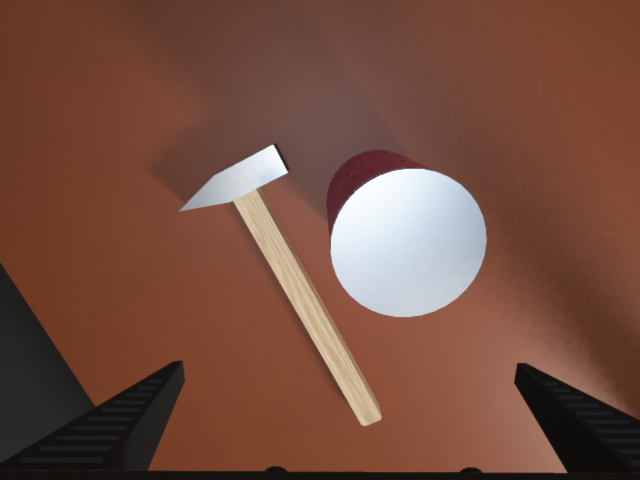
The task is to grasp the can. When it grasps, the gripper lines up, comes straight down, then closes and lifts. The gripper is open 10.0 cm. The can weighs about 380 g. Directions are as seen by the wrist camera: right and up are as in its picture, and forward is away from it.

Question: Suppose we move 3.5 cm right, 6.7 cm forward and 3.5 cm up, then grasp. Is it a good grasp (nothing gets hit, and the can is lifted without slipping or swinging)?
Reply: No.

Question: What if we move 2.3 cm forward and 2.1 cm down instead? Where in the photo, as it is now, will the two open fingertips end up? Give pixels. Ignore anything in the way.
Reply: [205, 408] and [484, 410]

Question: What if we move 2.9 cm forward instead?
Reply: [209, 345] and [478, 347]

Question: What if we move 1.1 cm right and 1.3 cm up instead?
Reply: [219, 329] and [551, 331]

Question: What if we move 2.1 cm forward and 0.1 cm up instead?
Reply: [203, 348] and [486, 350]
